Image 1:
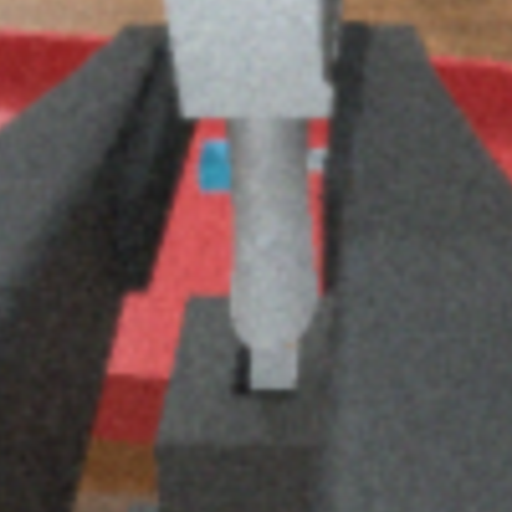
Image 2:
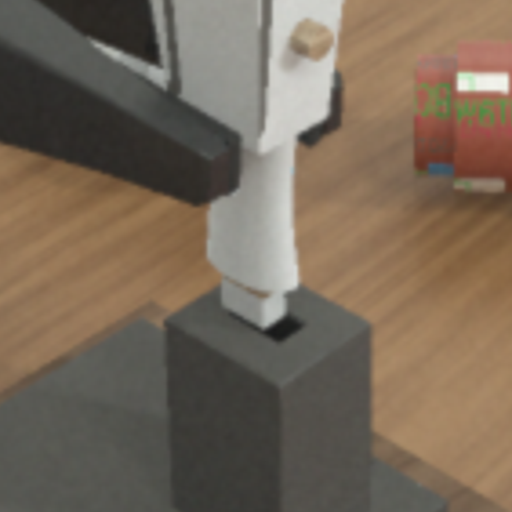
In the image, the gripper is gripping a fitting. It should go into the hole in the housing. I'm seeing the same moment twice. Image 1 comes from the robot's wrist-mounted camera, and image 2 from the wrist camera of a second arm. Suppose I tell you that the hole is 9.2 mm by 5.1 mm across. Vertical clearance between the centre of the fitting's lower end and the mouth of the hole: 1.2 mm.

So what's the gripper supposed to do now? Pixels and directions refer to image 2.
Move the fitting 2.1 mm right. Then push it straight in.

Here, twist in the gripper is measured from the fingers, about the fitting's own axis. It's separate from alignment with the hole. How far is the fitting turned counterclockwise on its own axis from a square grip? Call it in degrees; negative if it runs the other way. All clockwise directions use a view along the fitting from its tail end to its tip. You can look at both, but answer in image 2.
0.0
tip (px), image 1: (277, 363)
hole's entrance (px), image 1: (266, 362)
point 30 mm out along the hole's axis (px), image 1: (254, 87)
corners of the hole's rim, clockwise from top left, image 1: (244, 331), (296, 331), (288, 394), (234, 394)
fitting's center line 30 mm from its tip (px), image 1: (266, 84)
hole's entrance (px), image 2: (268, 318)
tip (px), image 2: (253, 311)
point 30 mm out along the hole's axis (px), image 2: (265, 131)
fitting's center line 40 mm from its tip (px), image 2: (247, 57)
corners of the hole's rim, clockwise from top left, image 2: (231, 313), (257, 296), (305, 323), (279, 341)
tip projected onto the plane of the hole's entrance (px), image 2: (253, 317)
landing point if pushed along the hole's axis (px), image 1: (277, 373)
